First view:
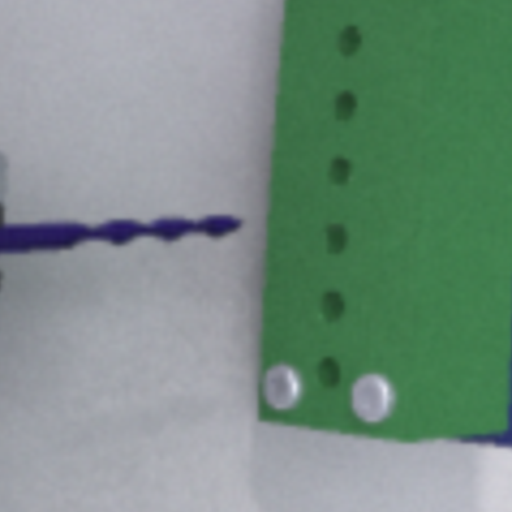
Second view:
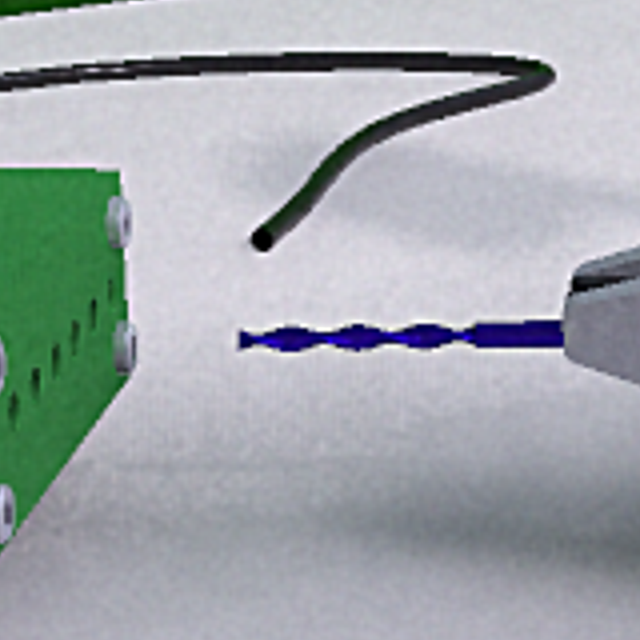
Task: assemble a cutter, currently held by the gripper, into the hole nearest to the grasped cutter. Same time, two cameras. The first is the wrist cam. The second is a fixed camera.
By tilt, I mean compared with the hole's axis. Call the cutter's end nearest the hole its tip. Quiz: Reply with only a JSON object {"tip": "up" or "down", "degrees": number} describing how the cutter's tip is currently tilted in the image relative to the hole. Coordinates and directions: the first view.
{"tip": "up", "degrees": 7}
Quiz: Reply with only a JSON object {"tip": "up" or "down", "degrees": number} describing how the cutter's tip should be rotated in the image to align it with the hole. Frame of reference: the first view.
{"tip": "down", "degrees": 7}
